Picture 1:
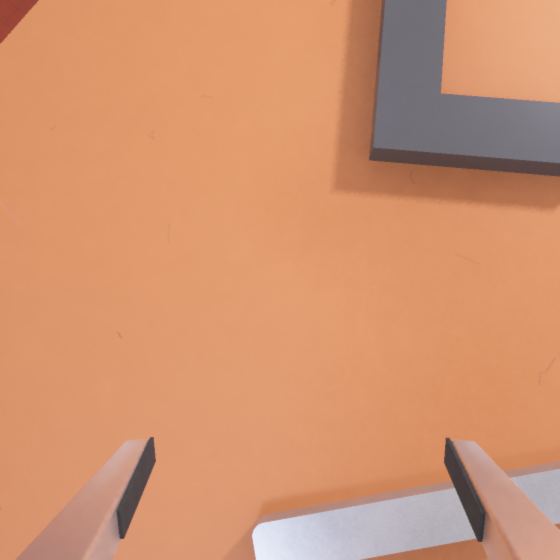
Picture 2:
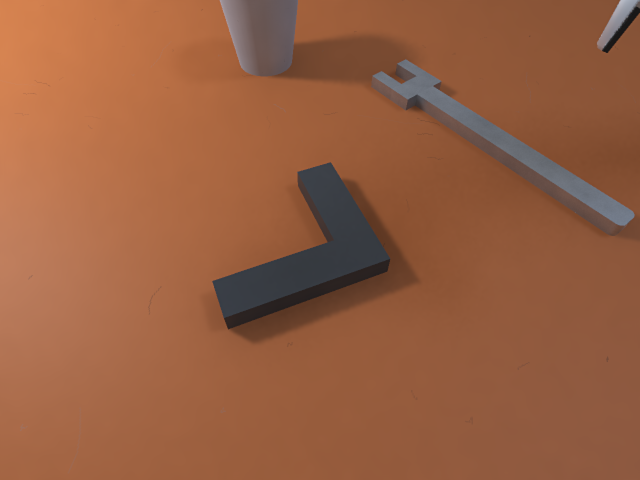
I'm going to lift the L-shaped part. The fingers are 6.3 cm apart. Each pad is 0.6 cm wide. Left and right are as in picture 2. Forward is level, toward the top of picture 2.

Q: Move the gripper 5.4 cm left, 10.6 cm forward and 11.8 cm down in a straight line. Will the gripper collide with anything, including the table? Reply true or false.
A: false
